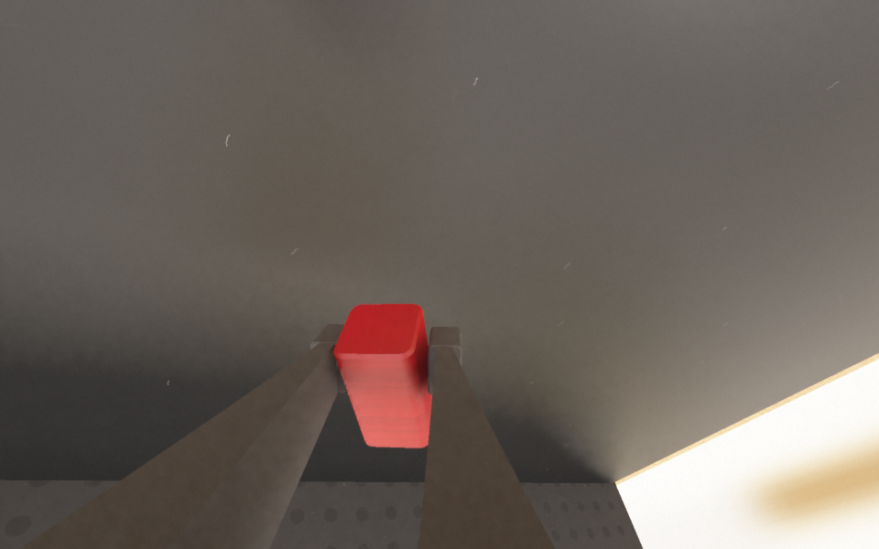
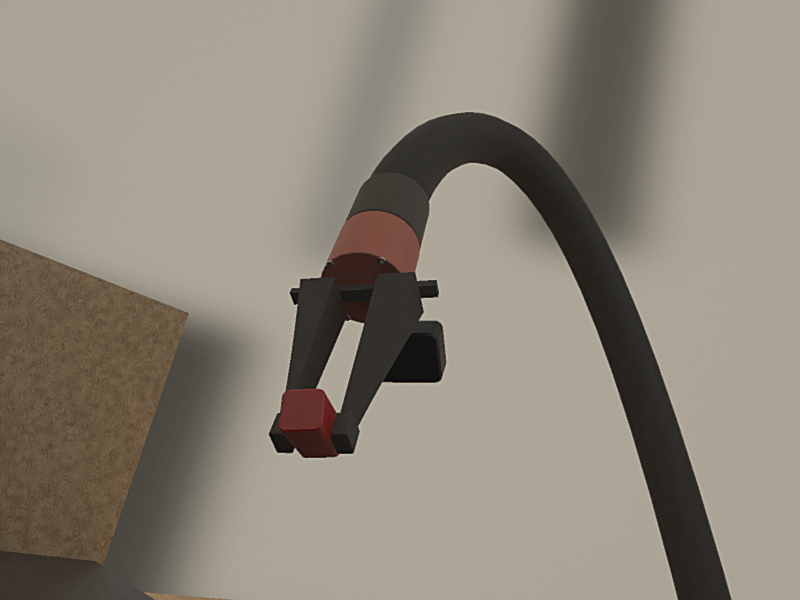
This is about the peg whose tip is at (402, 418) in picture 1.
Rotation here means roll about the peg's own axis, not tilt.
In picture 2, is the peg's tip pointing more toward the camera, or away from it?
Toward
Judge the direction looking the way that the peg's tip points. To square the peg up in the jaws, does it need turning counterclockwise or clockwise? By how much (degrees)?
4° counterclockwise
